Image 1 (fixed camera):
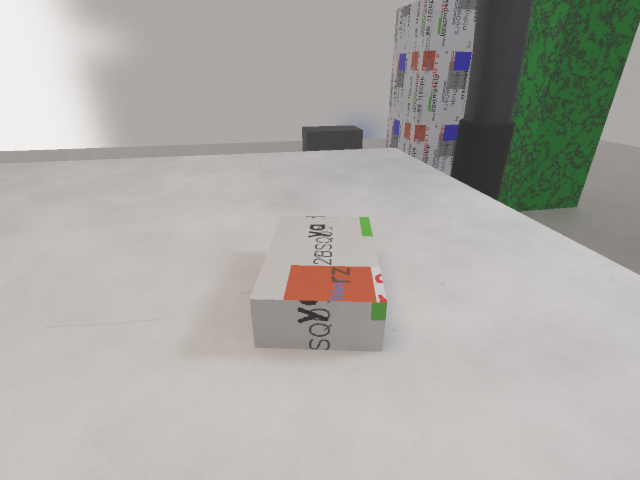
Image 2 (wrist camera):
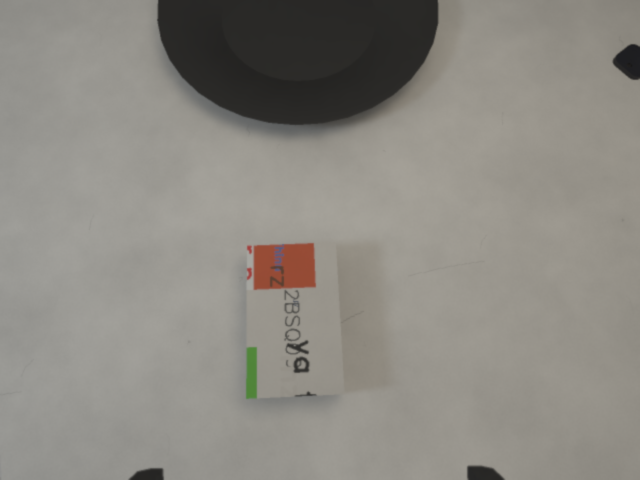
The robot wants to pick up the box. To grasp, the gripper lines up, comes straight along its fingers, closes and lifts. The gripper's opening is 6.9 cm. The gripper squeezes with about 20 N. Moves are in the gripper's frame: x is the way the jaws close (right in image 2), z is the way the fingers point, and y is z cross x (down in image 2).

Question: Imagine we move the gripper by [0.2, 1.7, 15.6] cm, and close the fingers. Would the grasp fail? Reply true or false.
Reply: true

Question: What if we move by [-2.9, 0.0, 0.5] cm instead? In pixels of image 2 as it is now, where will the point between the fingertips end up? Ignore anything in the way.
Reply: [191, 464]

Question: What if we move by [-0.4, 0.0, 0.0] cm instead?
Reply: [296, 473]
